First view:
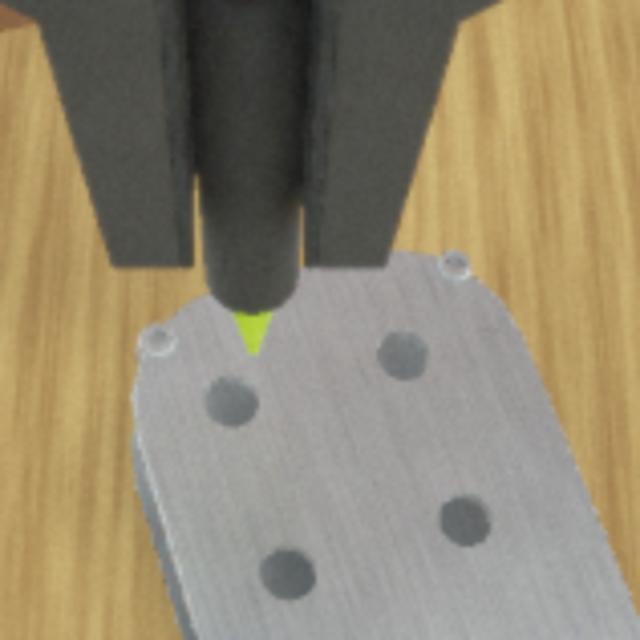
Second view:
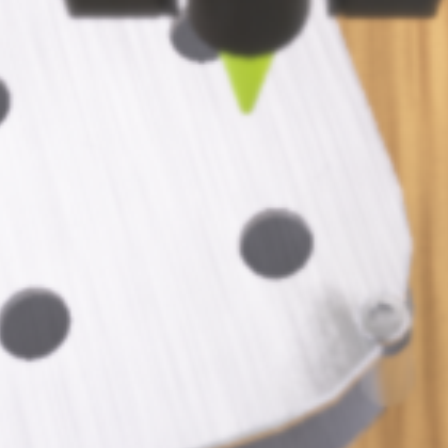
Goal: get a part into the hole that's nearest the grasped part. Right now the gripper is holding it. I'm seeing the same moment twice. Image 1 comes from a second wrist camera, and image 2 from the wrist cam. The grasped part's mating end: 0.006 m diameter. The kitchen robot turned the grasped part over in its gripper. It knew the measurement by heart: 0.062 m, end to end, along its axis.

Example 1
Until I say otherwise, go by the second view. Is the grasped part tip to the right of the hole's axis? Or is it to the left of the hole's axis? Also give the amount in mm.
Left, 0.2 mm

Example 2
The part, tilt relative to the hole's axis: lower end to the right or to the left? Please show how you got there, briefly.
Lower end at [246, 108]
10 mm back along its center line: [247, 50]
If it were straight, that would be at [234, 50]
The difference has a component of 12.5 px to the right
At about 13.67 px/mm, that's 12.5 / 13.67 = 0.9 mm
Its back end leans asin(0.9 / 10) = 5° that way, so its lower end points to the left
Final answer: Left

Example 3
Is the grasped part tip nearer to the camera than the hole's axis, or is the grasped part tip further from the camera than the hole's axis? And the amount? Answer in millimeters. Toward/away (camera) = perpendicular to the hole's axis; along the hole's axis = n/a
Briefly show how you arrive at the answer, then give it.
The second view: lower end at [246, 108], hole at [275, 243]
The first view: lower end at [253, 348], hole at [231, 401]
Let g be the gap along the axis, d the offset away from the second view's camera, and s the offset to the right in the second view
s ≈ -0.2 mm
In the second view it looks 10.5 mm out along the axis: 0.36 g + 0.93 d = 10.5
In the first view it looks 5.7 mm out along the axis: 0.38 g - 0.87 d - 0.32 s = 5.7
Solving: g = 21.6 mm, d = 2.9 mm
Final answer: Further, 2.9 mm
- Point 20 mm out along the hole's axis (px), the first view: [245, 330]
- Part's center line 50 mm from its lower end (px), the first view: [248, 69]
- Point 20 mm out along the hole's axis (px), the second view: [257, 149]
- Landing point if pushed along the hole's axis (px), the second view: [267, 212]
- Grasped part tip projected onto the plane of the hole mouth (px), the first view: [237, 423]

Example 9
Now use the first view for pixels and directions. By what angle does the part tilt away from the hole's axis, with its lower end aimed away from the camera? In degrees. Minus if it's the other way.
1
